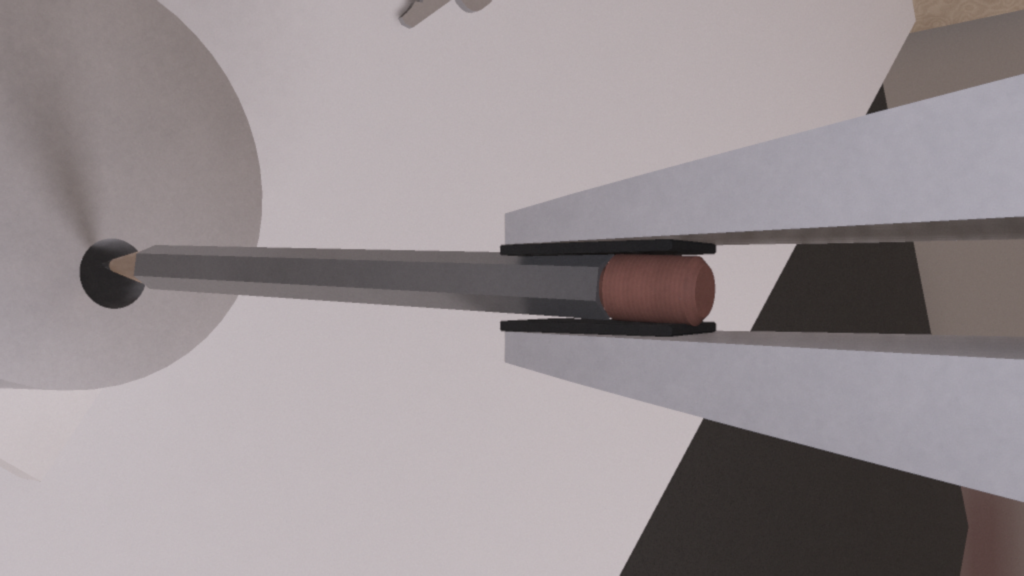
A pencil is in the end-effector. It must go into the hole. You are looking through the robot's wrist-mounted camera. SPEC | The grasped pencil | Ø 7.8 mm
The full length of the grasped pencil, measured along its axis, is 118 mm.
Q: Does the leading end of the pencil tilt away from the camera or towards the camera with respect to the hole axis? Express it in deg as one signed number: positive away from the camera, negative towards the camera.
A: -1

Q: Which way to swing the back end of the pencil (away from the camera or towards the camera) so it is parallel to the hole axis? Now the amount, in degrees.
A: 1° towards

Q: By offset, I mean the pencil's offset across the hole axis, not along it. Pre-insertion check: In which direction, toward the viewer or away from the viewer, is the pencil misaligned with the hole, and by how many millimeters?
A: Toward the viewer, 3 mm

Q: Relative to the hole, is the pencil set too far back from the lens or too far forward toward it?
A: Too far forward toward the lens, 3 mm.

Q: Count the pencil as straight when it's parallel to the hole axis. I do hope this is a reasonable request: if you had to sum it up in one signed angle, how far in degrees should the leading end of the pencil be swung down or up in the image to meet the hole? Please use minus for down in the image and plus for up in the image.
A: -5°

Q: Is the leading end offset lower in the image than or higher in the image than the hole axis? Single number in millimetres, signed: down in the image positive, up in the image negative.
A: -2

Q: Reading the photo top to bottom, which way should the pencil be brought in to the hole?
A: Toward the bottom
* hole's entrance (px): (114, 273)
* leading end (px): (103, 264)
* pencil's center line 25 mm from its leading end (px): (186, 268)
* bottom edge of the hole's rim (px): (119, 308)
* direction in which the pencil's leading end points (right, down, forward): [-0.82, -0.04, 0.57]
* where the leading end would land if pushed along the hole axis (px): (99, 265)
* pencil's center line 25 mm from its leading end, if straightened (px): (182, 254)
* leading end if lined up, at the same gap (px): (118, 273)
